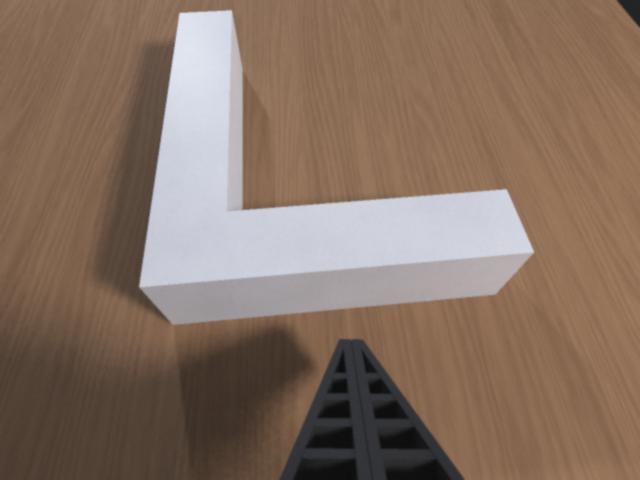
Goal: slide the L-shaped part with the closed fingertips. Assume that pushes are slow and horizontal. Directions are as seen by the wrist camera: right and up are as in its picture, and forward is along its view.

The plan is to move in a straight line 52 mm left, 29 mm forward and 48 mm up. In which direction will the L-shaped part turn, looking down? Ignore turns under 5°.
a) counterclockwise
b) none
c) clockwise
c

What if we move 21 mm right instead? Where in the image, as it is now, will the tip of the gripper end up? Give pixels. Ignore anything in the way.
(416, 360)

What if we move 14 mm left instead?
(306, 360)

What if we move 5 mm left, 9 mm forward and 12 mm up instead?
(333, 317)
